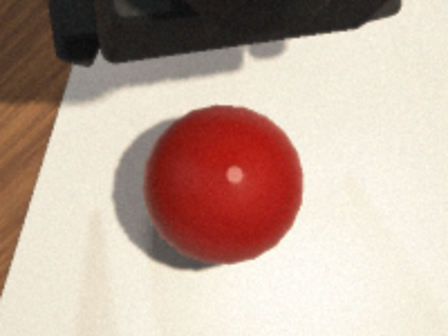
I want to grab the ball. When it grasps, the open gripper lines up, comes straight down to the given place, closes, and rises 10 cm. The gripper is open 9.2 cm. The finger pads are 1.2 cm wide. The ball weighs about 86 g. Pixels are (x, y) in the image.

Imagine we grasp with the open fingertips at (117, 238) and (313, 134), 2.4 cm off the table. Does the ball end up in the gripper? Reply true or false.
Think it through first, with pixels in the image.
Way in: clear.
The fingers overlap it by 4.1 cm from their tips.
Width at the pads: 6.4 cm
Once gripped, the pads press on it head-on.
Weight: about 86 g
Center of mass: (222, 184), 0.1 cm horizontally from the middle of where it's gripped
The pads can hold that.
Answer: true
